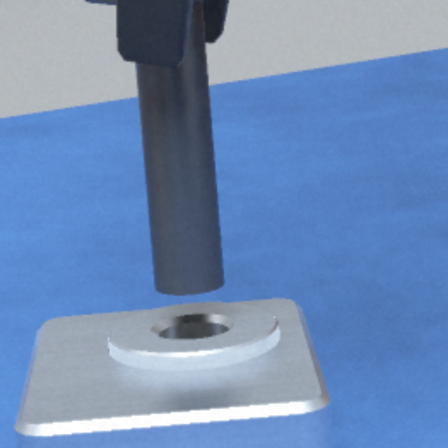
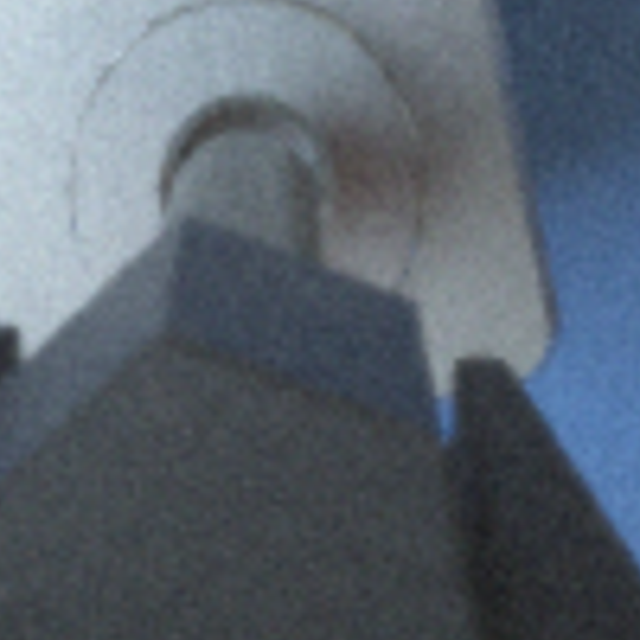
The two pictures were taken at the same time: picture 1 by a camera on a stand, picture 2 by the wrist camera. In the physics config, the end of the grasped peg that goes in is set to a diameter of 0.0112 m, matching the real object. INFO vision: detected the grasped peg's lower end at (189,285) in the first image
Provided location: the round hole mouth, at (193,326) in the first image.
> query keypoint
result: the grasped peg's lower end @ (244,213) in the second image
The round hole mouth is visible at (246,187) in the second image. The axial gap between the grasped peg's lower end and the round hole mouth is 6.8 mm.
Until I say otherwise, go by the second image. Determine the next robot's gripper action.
It's lined up and straight, so push it straight in.
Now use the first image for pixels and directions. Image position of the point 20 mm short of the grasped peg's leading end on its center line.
(179,162)
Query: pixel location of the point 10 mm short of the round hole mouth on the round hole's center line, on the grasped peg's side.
(188,265)
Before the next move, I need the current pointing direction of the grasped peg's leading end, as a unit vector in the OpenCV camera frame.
[0.08, 0.98, 0.17]
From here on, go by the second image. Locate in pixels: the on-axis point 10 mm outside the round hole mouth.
(244,226)
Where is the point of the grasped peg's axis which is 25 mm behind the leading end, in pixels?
(237,332)
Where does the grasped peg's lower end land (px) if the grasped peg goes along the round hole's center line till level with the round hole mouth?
(246,187)
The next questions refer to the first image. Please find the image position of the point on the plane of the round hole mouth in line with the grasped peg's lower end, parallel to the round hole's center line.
(193,326)
